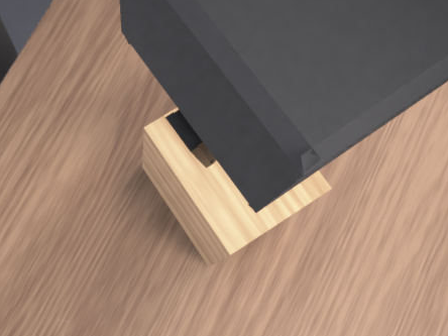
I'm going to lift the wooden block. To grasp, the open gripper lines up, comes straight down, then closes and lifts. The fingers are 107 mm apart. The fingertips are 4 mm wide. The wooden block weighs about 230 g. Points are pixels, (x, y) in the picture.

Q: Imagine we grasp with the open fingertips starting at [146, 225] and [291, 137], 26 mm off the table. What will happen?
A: It's held firmly, and lifts cleanly.
